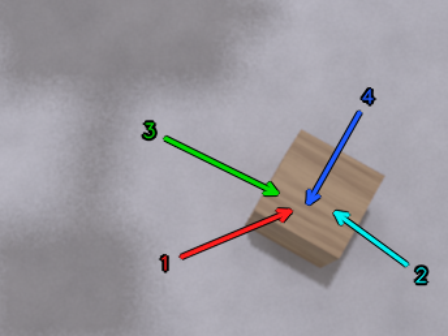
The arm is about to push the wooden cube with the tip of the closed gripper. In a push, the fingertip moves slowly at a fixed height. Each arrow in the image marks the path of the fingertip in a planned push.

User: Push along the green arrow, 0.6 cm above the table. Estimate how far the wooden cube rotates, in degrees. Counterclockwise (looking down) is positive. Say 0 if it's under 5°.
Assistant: 0
